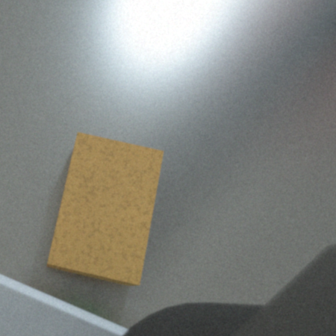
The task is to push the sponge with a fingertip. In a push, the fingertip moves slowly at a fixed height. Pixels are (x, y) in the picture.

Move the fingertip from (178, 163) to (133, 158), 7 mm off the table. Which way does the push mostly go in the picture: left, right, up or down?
left

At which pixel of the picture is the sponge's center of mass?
(104, 209)

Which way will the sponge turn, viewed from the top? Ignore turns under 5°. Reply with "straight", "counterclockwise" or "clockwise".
counterclockwise
